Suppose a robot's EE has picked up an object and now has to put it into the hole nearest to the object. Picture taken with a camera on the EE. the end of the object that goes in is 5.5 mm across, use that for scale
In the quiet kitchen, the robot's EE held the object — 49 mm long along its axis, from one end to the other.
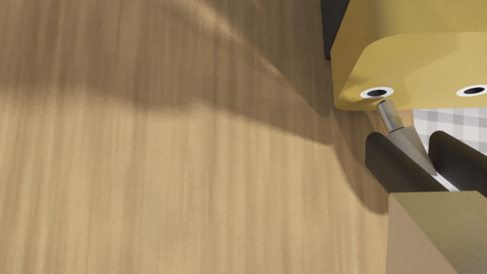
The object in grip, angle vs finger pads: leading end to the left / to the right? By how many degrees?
18 degrees left

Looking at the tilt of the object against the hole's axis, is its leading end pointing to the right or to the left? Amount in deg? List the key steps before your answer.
Leading end at (383, 101)
10 mm back along its center line: (396, 130)
If it were straight, that would be at (386, 132)
The difference has a component of 10.2 px to the right
At about 3.35 px/mm, that's 10.2 / 3.35 = 3.0 mm
Its tail end leans asin(3.0 / 10) = 17° that way, so its leading end points to the left
Answer: 17 degrees left

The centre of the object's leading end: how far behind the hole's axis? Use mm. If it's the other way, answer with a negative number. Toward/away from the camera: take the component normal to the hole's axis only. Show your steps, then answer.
Leading end at (383, 101), hole at (376, 93)
Gap along the axis ≈ 2.0 mm
Pushed straight in, it lands at (382, 95)
Its miss has a component of 3.5 px away from the viewer
Scale that way ≈ 1.04 px/mm
Offset = 3.5 / 1.04 = 3.4 mm
Answer: 3.4
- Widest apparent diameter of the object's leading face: 13 px
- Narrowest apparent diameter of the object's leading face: 3 px
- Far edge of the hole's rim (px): (377, 96)
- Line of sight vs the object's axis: 77 degrees
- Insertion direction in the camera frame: [-0.02, -0.96, 0.26]
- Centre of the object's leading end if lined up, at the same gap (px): (377, 99)
